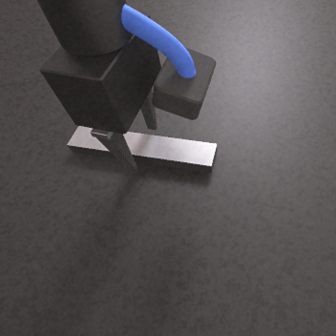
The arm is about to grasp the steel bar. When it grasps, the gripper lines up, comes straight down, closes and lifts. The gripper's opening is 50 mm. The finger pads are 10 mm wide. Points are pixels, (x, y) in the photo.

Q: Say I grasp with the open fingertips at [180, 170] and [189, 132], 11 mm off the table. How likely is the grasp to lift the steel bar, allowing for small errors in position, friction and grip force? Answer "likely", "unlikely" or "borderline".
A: borderline
